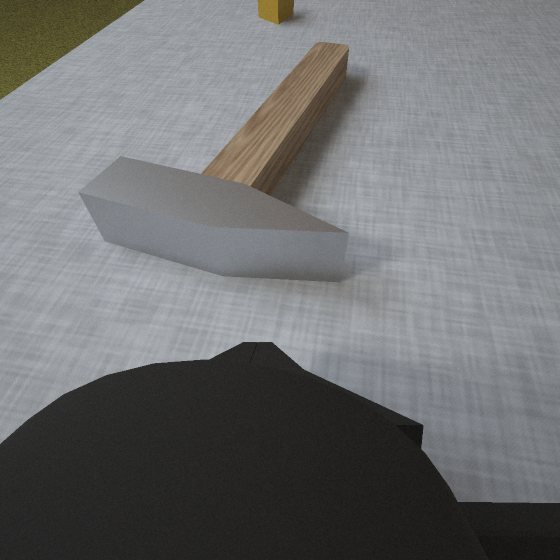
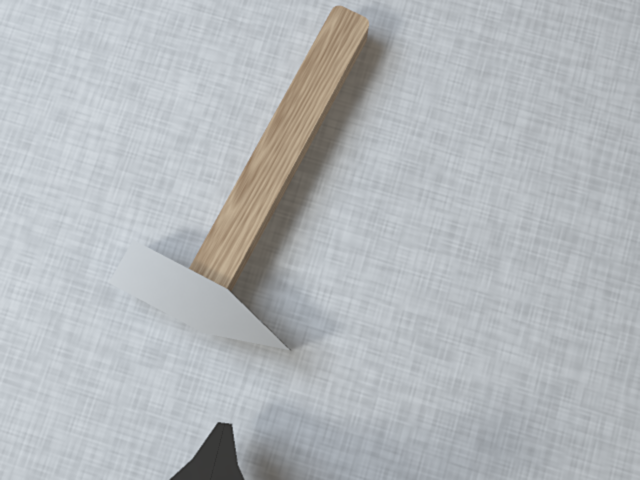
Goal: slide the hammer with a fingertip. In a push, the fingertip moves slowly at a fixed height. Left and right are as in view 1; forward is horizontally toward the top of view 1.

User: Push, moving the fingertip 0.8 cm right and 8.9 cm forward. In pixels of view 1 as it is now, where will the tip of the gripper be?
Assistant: [283, 192]

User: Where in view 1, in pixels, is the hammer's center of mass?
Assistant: [209, 206]

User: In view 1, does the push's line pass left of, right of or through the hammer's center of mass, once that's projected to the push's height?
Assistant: Right of it

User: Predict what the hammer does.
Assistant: It slides, and turns counterclockwise by about 30° (seen from above).

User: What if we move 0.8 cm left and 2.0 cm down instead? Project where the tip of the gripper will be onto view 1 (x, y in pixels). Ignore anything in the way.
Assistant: [239, 387]

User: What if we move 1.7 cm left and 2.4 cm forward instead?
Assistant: [214, 303]

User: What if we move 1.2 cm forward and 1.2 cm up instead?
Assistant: [257, 311]

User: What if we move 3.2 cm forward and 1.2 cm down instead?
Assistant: [263, 304]
